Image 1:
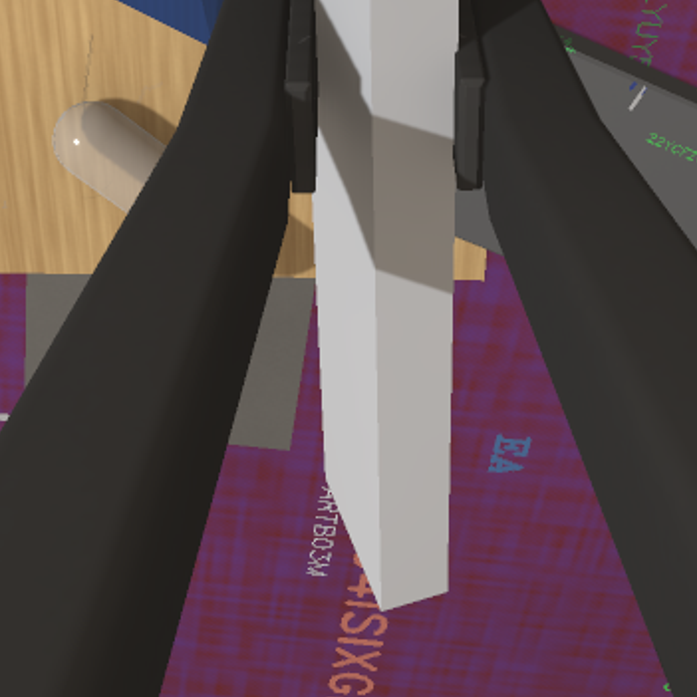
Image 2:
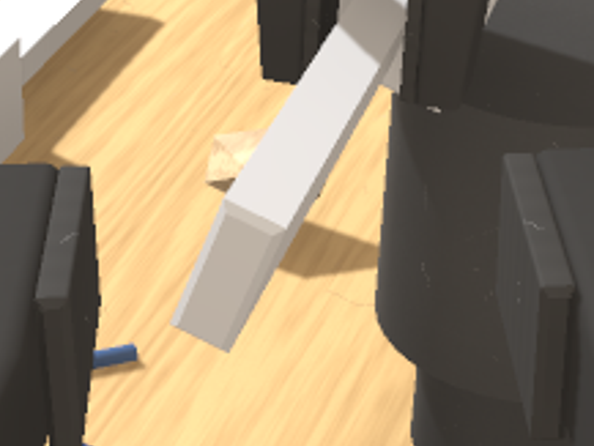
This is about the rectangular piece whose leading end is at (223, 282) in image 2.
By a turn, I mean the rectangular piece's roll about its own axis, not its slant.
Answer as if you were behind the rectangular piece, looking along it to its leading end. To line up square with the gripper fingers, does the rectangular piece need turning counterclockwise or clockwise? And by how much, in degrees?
19° clockwise
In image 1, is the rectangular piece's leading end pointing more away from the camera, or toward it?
Away
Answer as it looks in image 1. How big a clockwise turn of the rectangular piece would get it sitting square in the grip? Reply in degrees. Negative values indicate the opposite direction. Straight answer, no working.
19
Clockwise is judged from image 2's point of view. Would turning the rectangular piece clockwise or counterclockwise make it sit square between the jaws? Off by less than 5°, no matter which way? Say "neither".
Counterclockwise
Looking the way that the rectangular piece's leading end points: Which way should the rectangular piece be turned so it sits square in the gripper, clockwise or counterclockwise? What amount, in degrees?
19° clockwise
